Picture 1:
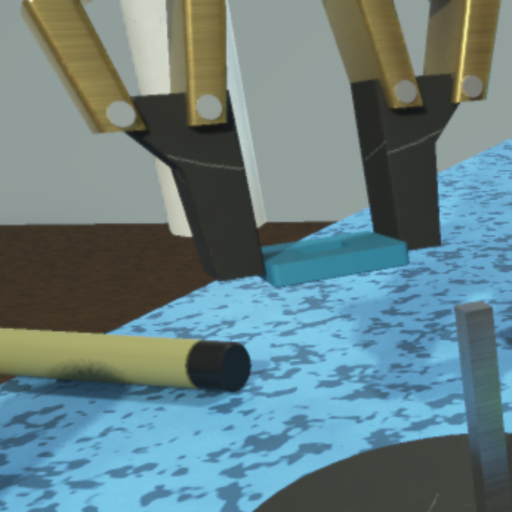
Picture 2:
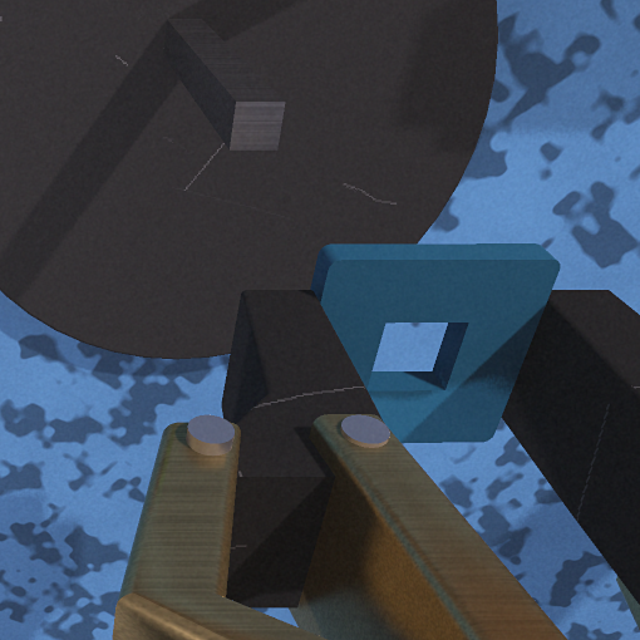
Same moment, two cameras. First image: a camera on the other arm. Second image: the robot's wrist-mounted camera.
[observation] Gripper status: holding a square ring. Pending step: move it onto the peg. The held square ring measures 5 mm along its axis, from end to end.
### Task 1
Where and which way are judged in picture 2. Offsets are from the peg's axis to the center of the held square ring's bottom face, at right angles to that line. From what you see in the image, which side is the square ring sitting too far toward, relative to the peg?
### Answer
The right

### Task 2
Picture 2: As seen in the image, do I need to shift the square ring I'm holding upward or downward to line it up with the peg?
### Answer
upward

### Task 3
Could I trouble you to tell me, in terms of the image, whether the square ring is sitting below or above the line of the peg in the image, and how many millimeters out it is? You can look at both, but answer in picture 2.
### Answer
Below, 26.8 mm

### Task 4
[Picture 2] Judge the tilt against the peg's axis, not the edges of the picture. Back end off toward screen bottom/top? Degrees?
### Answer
Toward screen bottom, 3.6°

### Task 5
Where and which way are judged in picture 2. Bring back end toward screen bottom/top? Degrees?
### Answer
Toward screen top, 3.6°

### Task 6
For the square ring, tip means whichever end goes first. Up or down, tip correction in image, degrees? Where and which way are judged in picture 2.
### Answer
Down 3.6°
